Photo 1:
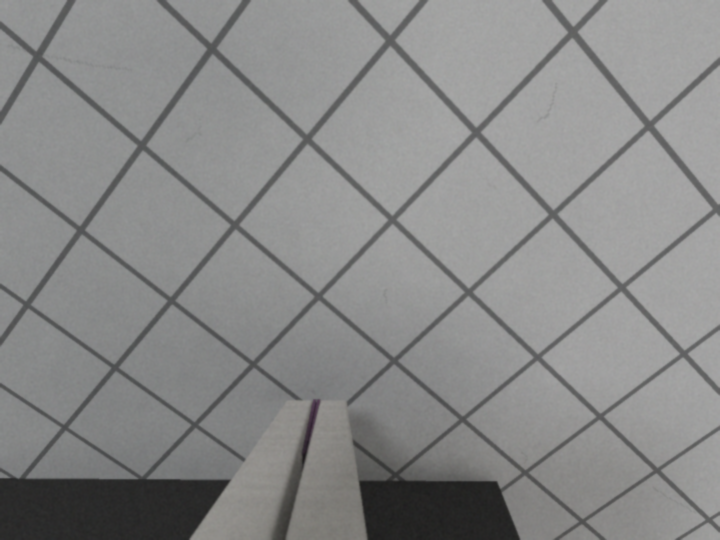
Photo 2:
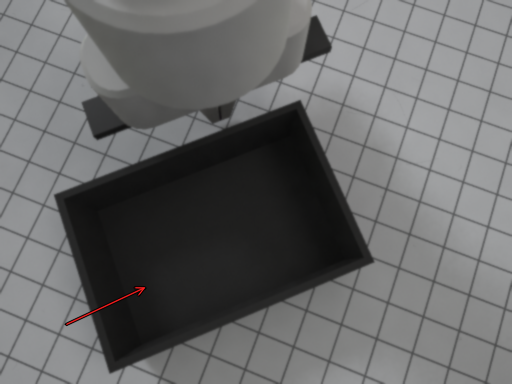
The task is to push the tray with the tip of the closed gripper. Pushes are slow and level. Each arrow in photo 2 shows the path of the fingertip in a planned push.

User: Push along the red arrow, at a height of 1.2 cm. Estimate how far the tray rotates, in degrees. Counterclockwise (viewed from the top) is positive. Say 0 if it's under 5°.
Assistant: 0

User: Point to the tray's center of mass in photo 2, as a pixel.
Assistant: [217, 233]
